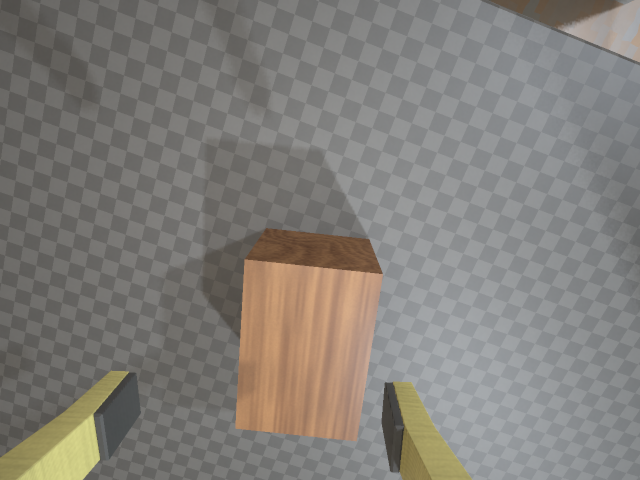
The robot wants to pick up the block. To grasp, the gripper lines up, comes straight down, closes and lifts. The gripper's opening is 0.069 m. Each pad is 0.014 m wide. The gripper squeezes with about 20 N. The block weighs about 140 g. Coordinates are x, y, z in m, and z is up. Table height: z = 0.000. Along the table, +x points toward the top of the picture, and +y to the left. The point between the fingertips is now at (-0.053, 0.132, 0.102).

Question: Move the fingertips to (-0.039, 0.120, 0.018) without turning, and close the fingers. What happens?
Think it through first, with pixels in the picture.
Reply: Open fingertips: (242, 257) and (383, 262)
Their height above the table: 0.018 m
Way in: clear.
The fingers overlap it by 0.035 m from their tips.
Width at the pads: 0.055 m
Once gripped, the pads press on it head-on.
Weight: about 140 g
Center of mass: (307, 326), 0.032 m horizontally from the middle of where it's gripped
The pads can hold that.
Answer: It's held firmly, and lifts cleanly.
